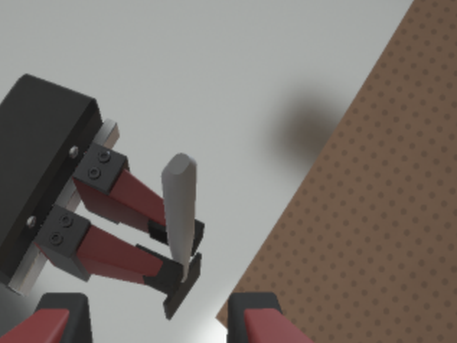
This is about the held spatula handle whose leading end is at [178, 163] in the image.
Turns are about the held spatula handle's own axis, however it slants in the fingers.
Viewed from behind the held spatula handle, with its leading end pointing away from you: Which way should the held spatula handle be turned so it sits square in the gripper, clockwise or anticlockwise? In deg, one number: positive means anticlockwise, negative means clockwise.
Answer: -7
